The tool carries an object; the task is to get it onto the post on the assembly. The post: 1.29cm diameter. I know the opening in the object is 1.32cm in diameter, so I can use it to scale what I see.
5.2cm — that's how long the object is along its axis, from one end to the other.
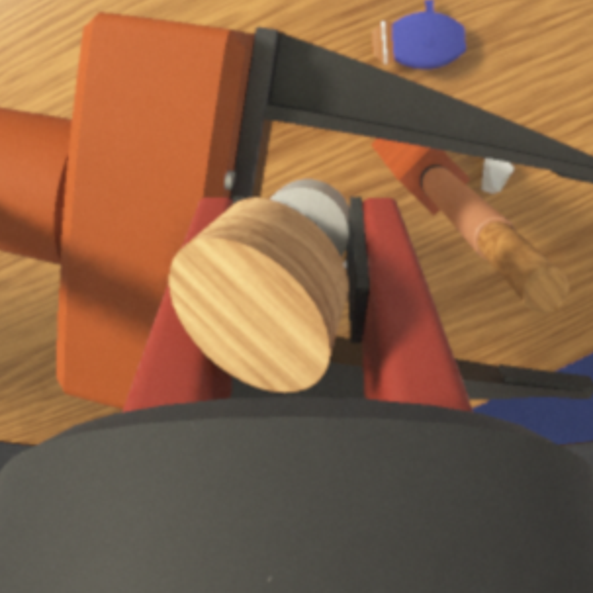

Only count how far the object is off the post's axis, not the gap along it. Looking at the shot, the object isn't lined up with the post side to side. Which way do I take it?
Right

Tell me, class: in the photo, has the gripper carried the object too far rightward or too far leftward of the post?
It has carried it too far leftward.

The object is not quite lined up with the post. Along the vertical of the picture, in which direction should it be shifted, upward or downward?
Downward

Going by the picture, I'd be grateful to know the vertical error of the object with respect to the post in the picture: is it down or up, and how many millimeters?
Up, 25 mm

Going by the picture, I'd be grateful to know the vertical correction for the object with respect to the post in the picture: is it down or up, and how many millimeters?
Down, 25 mm

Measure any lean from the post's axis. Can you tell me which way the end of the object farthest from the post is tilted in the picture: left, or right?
Left

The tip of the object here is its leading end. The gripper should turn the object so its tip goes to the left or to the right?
So the tip goes to the left.
